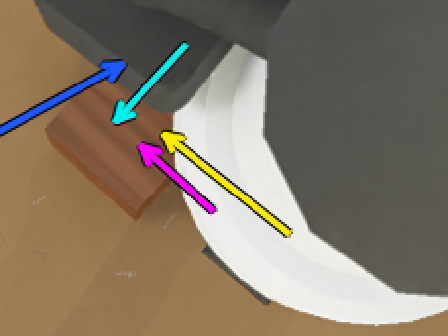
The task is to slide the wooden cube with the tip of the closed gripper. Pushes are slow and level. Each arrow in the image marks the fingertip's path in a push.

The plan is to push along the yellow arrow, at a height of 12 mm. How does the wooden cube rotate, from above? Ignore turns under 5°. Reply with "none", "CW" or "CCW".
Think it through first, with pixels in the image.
The push goes from (287, 232) to (164, 134).
In the image, it goes mostly left.
The center of mass is at (131, 133).
The push's line passes above the center of mass.
Pushing left, above the center of mass, turns it counterclockwise.
Answer: CCW
